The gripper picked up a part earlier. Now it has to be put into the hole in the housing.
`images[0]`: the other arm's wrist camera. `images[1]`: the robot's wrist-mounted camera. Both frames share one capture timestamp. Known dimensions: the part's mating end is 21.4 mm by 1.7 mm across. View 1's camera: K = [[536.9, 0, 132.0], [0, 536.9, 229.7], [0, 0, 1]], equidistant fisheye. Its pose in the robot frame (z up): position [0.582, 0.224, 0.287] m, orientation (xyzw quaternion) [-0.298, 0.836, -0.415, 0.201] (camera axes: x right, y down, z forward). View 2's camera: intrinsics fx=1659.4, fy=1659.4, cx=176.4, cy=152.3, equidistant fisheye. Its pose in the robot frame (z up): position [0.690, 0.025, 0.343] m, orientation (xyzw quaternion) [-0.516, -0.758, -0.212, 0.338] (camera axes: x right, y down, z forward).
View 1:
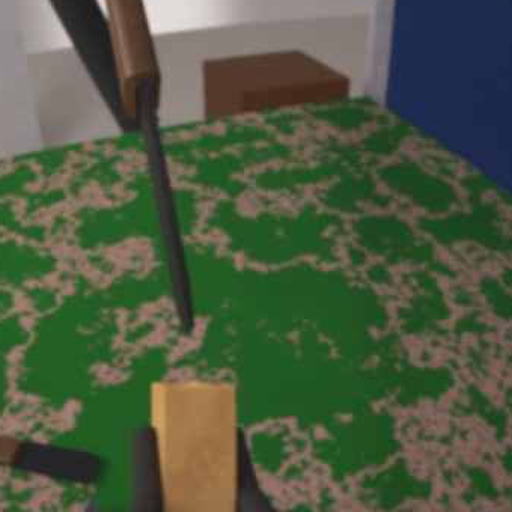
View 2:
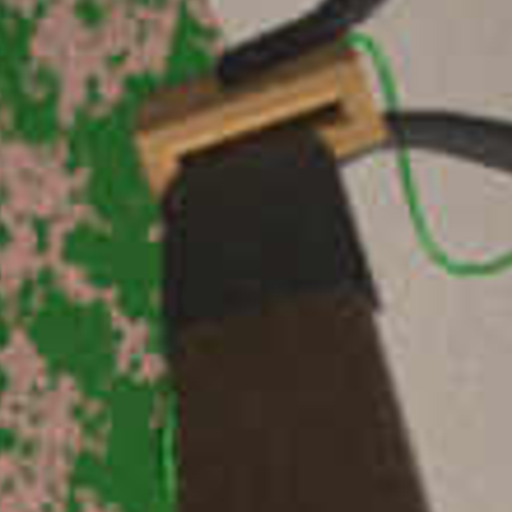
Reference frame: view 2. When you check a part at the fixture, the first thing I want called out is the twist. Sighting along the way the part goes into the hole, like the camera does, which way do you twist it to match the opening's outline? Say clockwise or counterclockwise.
counterclockwise

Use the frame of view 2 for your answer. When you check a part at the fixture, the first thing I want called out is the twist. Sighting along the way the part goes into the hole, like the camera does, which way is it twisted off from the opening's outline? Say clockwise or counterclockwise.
clockwise

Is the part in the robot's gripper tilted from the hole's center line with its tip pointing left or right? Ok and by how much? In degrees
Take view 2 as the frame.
3° left

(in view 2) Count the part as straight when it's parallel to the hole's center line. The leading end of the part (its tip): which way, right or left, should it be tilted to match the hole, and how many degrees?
Right, 3°

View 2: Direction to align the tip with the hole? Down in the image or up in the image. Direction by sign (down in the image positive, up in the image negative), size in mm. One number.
-0.2

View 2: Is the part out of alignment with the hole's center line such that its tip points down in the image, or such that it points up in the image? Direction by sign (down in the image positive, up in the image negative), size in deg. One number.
-9

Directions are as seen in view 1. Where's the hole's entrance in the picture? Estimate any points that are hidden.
(187, 384)

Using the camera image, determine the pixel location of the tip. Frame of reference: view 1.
(188, 331)

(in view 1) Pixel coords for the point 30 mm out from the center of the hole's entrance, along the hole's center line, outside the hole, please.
(184, 231)

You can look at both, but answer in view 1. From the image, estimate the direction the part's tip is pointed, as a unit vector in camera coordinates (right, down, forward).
[0.17, 0.95, -0.25]

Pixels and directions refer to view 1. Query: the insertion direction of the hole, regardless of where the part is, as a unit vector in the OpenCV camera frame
[0.00, 0.97, -0.26]

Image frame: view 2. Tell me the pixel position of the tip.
(243, 153)

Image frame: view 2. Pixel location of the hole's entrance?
(259, 137)

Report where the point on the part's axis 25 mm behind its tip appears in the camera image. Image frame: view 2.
(256, 232)

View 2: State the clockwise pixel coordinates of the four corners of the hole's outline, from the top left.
(173, 155), (338, 98), (345, 118), (180, 176)

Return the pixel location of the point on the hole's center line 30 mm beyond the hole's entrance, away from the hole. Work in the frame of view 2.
(264, 186)

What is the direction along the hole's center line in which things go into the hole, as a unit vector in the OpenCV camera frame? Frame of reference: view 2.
[0.03, -0.19, 0.98]

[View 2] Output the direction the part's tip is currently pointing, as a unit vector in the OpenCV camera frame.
[-0.02, -0.34, 0.94]

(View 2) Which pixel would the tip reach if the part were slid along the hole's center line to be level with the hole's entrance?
(242, 138)

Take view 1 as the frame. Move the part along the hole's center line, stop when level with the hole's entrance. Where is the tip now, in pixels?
(189, 383)
